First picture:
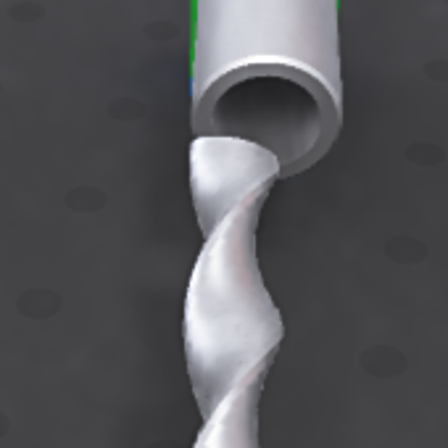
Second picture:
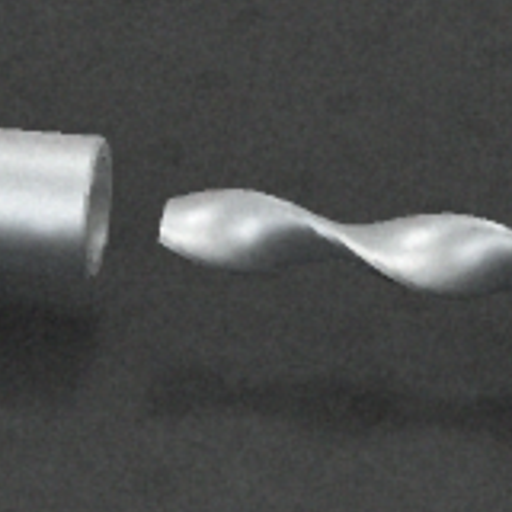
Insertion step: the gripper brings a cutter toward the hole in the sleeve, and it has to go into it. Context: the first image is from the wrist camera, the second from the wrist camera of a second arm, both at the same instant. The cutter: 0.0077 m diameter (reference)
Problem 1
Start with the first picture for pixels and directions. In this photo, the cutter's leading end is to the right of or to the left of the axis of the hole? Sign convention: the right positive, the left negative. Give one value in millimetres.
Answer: -2.7

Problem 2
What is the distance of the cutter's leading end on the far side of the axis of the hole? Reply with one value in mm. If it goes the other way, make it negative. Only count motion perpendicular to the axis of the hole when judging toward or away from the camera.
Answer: -1.4

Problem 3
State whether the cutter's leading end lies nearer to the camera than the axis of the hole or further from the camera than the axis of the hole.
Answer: Nearer

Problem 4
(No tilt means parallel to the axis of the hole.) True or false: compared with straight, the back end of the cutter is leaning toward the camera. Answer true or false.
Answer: false

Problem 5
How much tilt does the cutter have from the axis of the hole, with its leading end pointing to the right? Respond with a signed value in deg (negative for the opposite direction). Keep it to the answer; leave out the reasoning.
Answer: -0.8

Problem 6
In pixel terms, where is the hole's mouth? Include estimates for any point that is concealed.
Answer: (266, 122)

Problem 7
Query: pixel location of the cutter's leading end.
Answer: (234, 154)

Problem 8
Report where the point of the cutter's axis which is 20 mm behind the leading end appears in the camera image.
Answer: (233, 319)

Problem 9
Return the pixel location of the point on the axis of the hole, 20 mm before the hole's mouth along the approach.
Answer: (265, 267)

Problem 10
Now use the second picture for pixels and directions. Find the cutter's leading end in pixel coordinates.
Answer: (164, 222)

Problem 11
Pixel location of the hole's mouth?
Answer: (99, 209)

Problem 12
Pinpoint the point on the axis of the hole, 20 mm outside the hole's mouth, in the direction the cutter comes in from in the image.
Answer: (310, 227)

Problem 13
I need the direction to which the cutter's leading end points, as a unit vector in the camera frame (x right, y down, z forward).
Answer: [-0.98, -0.13, 0.12]

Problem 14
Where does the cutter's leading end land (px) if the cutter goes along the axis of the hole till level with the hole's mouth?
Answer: (93, 216)

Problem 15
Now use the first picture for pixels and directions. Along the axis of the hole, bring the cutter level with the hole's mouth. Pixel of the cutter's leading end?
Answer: (235, 109)

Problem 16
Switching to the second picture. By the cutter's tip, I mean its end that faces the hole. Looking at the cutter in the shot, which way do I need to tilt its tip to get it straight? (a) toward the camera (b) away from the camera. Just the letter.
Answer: b

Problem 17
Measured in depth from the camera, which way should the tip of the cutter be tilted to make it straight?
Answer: Away from the camera

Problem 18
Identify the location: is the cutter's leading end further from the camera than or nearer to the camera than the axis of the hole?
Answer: Nearer

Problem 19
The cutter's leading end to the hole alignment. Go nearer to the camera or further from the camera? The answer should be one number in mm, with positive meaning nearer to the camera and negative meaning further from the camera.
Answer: -3.0
